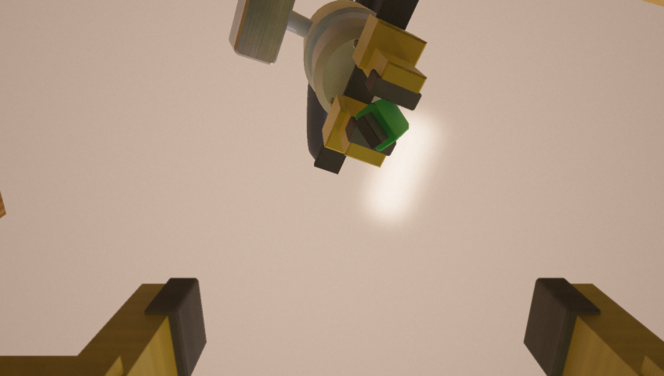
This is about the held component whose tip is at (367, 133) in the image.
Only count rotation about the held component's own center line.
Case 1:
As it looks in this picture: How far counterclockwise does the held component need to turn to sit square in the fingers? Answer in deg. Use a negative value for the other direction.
+29
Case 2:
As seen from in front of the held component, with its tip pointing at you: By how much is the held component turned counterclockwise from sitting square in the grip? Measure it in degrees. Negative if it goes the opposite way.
-29
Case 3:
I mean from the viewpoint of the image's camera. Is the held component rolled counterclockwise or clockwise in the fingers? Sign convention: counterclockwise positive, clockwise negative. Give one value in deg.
-29
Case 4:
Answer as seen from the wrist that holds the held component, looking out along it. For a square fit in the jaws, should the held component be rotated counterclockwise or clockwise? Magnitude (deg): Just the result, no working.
29° clockwise
